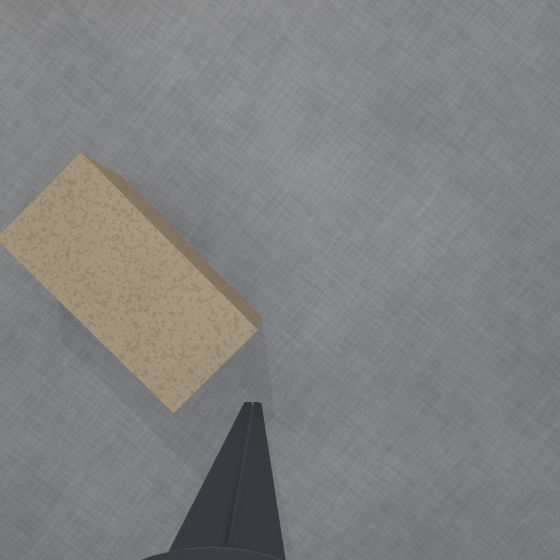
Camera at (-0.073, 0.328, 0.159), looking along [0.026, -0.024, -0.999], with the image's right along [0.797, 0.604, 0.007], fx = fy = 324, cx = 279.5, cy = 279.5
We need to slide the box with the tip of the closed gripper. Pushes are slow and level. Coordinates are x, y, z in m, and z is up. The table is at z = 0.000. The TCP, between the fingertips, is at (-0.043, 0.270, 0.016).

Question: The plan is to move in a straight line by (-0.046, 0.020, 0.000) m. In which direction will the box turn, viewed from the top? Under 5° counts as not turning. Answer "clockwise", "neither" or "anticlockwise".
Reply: anticlockwise

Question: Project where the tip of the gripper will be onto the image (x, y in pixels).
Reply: (196, 314)

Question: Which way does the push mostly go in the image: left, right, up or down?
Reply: up

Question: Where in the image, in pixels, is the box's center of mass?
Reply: (144, 282)

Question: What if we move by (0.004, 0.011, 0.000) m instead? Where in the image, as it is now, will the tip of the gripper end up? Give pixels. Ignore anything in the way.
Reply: (274, 397)

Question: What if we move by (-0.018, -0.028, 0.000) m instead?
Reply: (183, 435)
